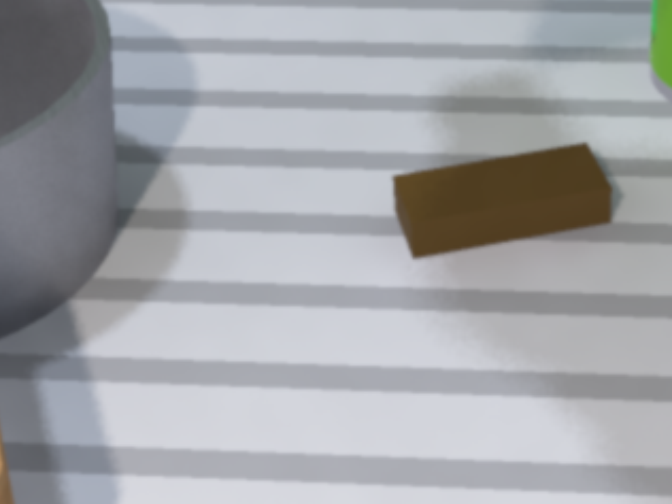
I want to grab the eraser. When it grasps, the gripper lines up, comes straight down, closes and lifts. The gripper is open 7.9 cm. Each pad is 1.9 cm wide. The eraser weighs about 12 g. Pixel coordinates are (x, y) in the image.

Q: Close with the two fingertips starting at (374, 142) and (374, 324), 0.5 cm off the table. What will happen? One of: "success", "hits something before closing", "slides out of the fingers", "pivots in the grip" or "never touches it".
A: slides out of the fingers
